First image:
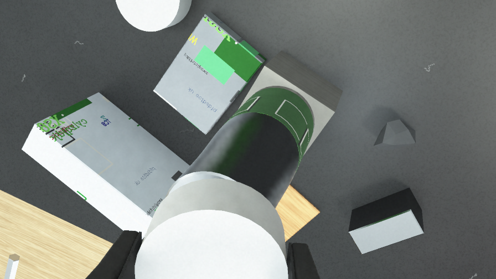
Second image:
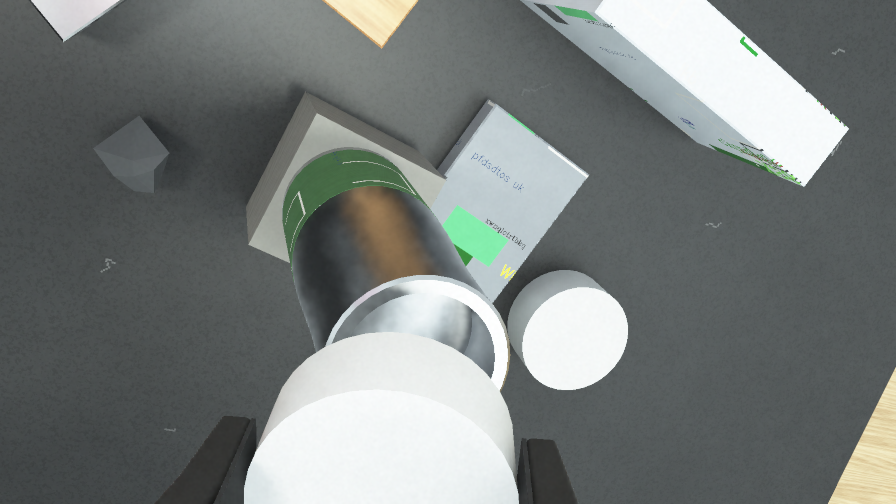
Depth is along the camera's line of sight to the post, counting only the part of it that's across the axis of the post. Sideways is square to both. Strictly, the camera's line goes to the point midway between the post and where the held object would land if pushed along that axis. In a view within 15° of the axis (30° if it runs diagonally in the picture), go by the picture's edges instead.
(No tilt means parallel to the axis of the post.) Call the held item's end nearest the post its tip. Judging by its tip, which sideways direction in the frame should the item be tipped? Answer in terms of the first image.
Right

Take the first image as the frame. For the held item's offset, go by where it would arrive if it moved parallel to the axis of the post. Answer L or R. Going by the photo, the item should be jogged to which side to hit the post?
L

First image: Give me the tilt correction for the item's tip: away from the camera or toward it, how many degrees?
Toward the camera, 8.5°

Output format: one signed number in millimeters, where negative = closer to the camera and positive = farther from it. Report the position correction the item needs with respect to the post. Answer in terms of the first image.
8.0
